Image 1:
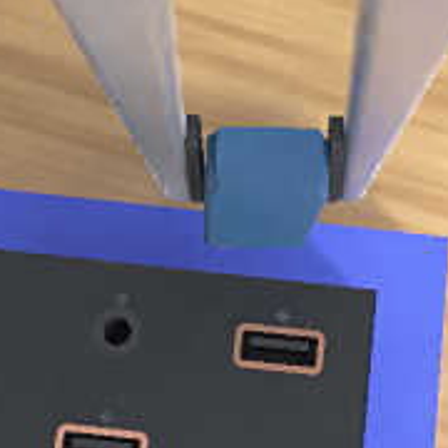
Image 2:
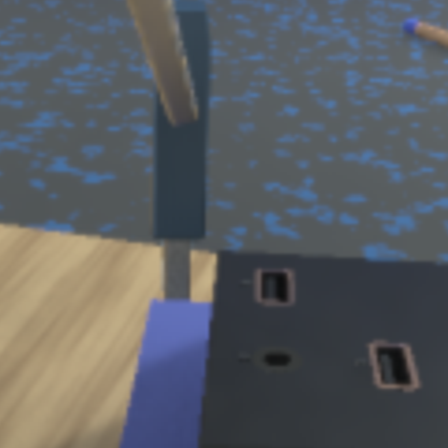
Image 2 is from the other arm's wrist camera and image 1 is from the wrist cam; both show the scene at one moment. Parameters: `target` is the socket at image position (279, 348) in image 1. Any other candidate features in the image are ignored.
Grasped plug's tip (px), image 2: (175, 287)
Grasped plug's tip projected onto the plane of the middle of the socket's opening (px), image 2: (175, 297)
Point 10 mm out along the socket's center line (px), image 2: (279, 237)
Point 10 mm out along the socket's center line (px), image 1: (279, 342)
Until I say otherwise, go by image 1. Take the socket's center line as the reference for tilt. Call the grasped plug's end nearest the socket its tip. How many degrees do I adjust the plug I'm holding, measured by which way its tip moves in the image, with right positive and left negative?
3°
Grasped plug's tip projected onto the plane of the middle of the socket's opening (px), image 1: (251, 236)
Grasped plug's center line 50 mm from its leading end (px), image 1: (269, 156)
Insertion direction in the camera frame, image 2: [-0.08, 0.92, 0.39]
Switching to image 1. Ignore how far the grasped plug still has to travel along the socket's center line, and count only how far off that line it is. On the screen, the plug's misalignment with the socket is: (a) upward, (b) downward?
(a) upward
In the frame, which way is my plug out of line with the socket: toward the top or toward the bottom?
top
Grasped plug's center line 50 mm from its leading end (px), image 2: (182, 4)
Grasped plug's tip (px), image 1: (251, 234)
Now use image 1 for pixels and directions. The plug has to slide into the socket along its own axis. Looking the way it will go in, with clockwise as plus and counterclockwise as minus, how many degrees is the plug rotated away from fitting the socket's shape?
-6°
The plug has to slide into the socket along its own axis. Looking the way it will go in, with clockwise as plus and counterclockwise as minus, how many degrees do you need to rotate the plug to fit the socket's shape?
+6°
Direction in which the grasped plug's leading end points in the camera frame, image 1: [-0.07, 0.24, 0.97]
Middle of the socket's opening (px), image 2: (275, 286)
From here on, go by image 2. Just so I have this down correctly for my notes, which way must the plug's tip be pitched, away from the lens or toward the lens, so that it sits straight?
Away
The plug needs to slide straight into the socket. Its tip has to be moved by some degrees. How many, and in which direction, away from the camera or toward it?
3 degrees, away from the camera.
